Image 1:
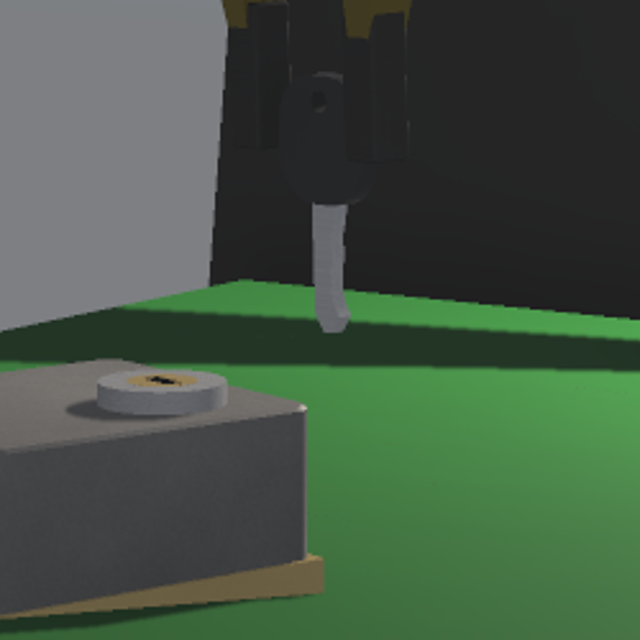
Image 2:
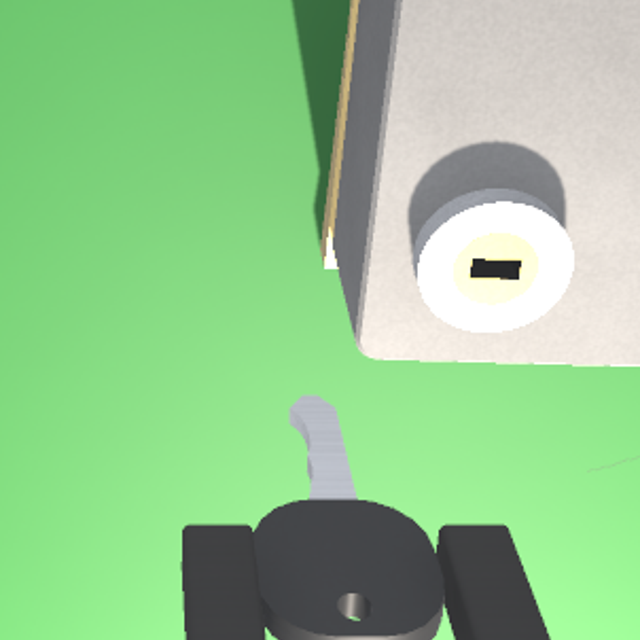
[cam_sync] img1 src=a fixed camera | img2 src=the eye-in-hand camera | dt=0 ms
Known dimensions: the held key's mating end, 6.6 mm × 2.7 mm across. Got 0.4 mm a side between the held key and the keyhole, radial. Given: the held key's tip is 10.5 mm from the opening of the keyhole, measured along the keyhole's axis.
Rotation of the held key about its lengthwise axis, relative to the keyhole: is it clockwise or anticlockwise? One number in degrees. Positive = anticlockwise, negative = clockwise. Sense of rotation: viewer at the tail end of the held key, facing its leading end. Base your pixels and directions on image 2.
+1

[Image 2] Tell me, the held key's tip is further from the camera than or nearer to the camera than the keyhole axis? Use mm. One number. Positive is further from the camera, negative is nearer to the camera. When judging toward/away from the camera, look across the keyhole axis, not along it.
+6.5

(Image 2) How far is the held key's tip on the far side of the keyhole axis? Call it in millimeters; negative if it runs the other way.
+6.5

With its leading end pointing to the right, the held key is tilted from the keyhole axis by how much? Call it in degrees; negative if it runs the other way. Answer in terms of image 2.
-1

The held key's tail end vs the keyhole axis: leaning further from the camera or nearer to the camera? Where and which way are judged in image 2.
Nearer

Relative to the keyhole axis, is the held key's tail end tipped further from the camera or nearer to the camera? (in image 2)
Nearer
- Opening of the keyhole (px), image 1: x=162, y=380
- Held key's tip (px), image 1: x=333, y=331
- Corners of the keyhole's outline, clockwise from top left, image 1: x=141, y=378, x=157, y=376, x=182, y=382, x=166, y=384
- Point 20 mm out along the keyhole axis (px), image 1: x=162, y=266
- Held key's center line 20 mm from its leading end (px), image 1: x=330, y=216
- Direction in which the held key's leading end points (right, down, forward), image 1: [0.03, 1.00, 0.05]
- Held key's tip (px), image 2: x=309, y=402
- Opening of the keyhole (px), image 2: x=495, y=269
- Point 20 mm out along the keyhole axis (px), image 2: x=532, y=354
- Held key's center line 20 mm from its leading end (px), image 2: x=329, y=498
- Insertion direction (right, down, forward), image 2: [0.01, -0.42, 0.91]
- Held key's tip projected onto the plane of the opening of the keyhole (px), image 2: x=301, y=357
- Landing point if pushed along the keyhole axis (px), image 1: x=333, y=392
